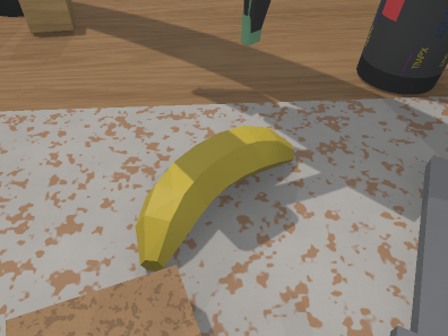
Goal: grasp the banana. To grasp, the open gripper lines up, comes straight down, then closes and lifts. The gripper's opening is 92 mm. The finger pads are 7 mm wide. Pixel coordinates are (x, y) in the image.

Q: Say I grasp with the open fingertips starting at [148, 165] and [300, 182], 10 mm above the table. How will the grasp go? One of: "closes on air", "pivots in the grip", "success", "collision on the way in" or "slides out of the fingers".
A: success
